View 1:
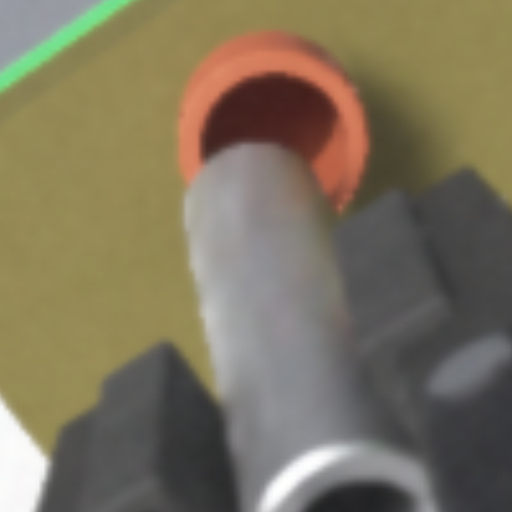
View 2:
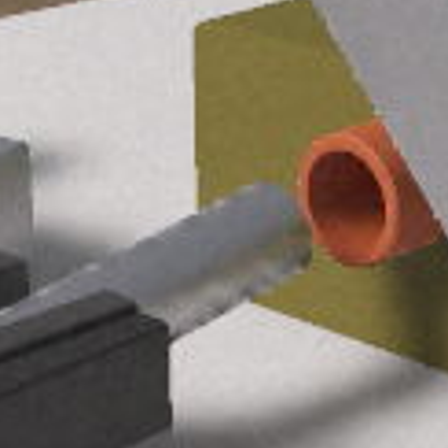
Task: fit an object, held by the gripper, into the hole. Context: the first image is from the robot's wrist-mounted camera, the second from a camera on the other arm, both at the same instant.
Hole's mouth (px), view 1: (273, 146)
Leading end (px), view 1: (255, 212)
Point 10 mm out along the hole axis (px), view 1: (277, 169)
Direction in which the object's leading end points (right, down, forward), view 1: [-0.08, -0.37, 0.92]
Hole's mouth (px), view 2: (345, 202)
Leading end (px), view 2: (275, 228)
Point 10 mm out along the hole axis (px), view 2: (295, 220)
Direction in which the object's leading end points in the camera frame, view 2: [0.64, -0.42, 0.64]
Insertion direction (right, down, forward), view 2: [0.67, -0.32, 0.67]
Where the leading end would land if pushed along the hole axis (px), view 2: (324, 211)
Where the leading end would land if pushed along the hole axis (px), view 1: (253, 187)

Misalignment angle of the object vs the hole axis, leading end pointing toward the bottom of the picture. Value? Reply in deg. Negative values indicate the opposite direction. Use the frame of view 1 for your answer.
-4

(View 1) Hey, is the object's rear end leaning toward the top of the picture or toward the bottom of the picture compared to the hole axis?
Down

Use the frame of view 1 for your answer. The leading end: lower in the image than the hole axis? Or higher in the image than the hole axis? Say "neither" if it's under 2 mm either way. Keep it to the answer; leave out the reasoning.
Lower

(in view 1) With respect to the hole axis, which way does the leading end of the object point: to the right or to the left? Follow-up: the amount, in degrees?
Left, 5 degrees

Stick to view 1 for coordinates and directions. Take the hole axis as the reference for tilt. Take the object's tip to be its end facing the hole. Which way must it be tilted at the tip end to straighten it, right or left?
right

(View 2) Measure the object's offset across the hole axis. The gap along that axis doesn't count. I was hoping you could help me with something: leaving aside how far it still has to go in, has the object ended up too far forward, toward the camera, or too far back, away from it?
back

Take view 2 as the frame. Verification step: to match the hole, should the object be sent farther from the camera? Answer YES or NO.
NO
